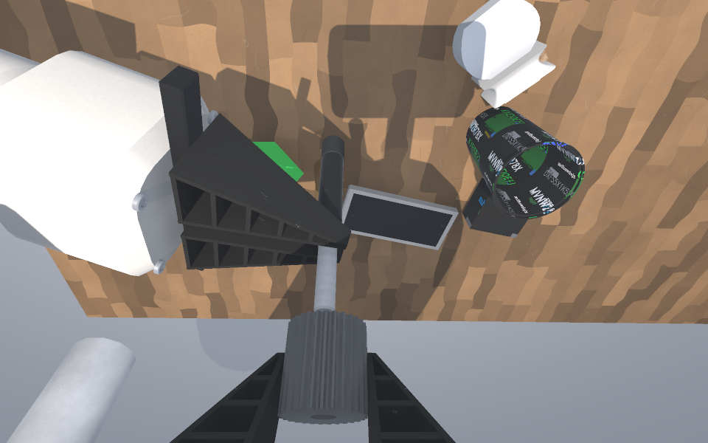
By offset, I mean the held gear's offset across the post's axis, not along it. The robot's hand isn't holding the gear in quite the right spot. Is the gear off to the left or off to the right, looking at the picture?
It's off to the right.
